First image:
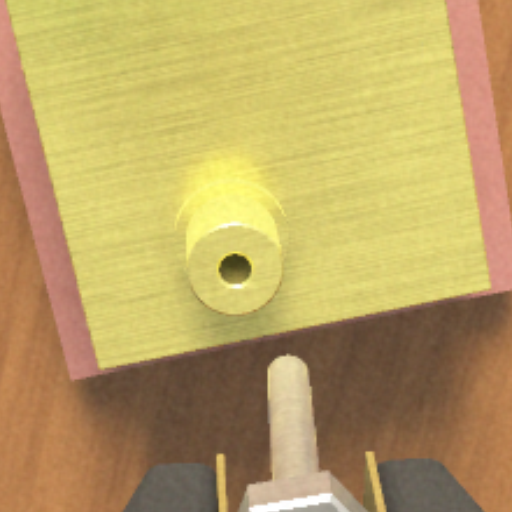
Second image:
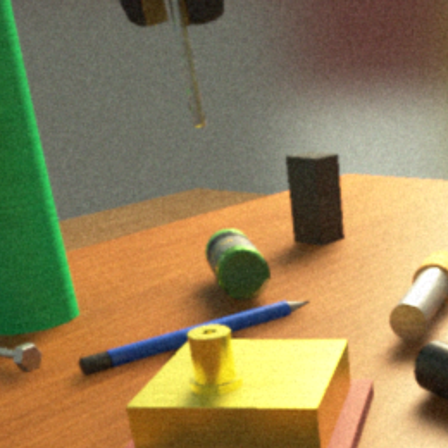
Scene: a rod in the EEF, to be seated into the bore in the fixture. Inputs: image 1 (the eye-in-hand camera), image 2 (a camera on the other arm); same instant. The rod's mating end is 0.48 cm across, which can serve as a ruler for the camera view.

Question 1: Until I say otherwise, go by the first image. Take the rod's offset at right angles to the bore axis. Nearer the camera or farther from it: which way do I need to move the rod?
Farther from it.

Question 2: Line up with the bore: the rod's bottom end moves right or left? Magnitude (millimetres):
left, 5 mm

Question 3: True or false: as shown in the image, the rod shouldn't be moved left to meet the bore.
False

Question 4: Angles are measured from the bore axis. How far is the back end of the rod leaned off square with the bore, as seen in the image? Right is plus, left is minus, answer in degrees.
-2°

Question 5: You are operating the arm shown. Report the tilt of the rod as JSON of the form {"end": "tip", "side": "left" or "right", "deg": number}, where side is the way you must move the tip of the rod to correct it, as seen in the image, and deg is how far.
{"end": "tip", "side": "left", "deg": 2}

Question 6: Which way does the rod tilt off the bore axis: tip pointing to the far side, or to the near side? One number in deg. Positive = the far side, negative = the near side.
-1

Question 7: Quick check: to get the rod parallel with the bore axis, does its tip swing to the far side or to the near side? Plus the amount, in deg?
far side, 1 degree
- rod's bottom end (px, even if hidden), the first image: [287, 372]
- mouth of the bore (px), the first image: [235, 270]
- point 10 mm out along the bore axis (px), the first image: [237, 289]
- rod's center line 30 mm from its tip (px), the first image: [297, 490]
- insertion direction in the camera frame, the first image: [-0.03, -0.33, 0.94]
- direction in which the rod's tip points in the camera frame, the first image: [0.00, -0.35, 0.94]
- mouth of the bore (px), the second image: [208, 331]
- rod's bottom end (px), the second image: [200, 126]
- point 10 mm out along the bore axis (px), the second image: [204, 305]
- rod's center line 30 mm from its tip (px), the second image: [181, 27]
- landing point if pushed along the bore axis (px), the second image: [229, 324]
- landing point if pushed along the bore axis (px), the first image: [258, 213]

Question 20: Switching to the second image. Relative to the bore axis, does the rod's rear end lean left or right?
left

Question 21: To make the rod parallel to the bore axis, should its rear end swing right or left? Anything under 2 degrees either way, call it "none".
right

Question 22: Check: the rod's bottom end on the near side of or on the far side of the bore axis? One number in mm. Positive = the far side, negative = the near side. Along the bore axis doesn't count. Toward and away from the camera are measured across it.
6

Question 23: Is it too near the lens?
No
